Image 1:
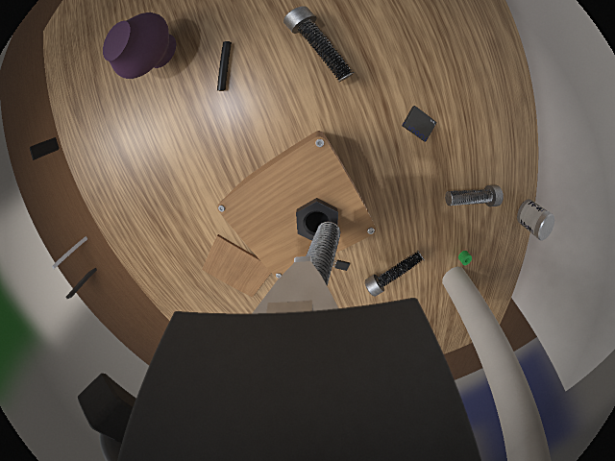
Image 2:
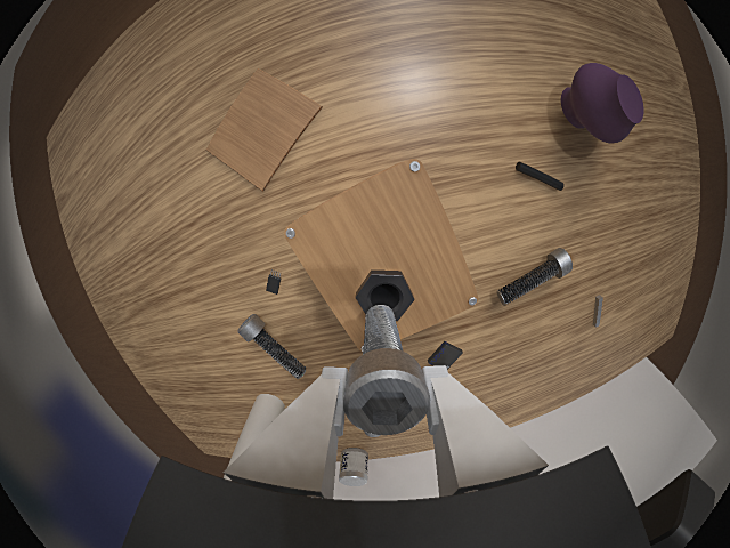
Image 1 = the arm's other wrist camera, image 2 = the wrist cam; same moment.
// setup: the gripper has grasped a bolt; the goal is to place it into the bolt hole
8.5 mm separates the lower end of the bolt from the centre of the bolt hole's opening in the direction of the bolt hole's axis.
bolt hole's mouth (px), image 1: (317, 223)
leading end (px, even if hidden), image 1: (329, 231)
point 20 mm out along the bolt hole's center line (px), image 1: (317, 235)
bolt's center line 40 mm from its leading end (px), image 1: (319, 260)
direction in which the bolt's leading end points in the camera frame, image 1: [0.25, -0.49, 0.84]
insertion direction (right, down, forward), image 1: [0.04, -0.49, 0.87]
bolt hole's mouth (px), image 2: (385, 299)
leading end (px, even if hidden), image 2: (380, 317)
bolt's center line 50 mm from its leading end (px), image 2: (382, 352)
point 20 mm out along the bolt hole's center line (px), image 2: (386, 314)
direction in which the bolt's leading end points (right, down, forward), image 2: [0.03, -0.18, 0.98]
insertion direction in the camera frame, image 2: [0.03, -0.38, 0.92]
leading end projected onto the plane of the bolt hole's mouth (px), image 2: (379, 311)
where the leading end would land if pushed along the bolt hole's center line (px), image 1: (328, 226)

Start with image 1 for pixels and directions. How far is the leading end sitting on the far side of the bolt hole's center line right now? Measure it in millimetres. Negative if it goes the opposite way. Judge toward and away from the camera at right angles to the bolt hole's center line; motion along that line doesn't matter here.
3

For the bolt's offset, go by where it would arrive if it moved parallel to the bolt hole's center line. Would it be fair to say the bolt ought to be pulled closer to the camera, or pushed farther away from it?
pulled

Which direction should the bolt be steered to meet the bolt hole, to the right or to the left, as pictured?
It should be steered to the left.

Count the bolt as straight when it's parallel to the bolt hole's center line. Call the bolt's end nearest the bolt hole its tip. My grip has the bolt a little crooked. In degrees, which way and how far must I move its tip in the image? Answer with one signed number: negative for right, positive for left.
12°

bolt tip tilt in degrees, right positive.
12

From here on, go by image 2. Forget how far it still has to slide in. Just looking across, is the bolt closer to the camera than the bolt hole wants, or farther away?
farther away

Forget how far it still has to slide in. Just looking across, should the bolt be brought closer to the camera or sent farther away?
closer
